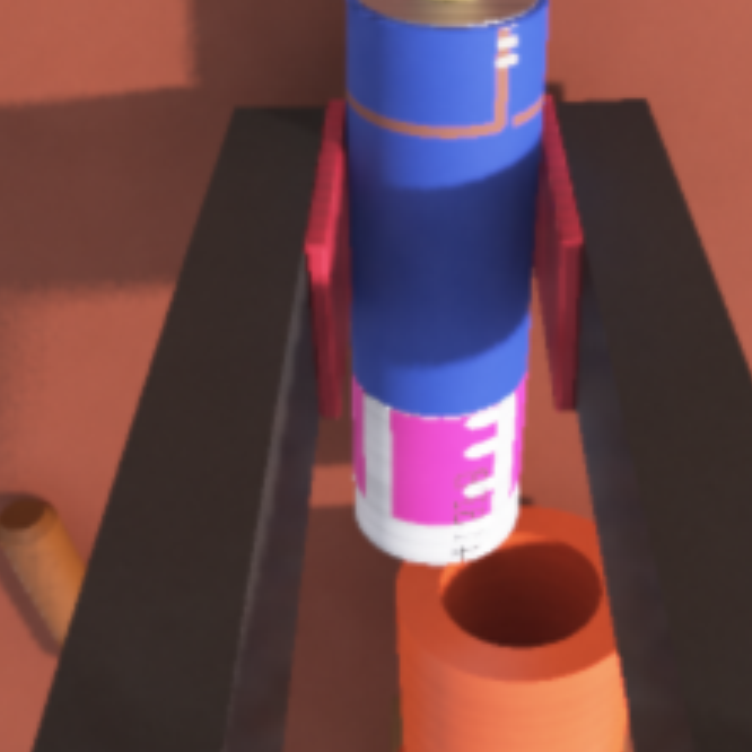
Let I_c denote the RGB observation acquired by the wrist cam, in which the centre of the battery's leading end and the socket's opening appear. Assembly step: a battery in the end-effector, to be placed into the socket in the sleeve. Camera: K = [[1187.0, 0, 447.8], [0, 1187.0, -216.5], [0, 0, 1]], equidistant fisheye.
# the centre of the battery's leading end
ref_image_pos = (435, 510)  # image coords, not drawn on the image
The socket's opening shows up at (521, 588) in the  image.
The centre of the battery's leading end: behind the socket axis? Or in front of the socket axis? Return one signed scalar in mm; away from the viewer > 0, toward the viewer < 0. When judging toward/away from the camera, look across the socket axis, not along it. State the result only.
4.8
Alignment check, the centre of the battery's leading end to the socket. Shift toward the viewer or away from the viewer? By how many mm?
4.8 mm toward
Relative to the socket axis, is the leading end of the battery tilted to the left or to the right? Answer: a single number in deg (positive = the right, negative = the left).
-1
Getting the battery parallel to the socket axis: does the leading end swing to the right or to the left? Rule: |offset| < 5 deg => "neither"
neither
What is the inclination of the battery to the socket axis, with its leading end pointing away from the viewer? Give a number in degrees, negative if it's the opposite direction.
-1
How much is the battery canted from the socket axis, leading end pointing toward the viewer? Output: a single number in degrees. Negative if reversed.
1
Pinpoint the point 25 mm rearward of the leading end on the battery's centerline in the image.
(439, 345)
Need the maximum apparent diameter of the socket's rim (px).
162
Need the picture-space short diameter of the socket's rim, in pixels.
114
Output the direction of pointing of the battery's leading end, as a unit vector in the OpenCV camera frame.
[-0.02, 0.98, 0.18]
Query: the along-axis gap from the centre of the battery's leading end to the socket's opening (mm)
9.0
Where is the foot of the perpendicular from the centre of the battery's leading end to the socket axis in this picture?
(523, 539)
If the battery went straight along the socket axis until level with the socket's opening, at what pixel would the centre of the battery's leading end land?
(436, 559)
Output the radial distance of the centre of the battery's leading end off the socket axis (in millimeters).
11.0
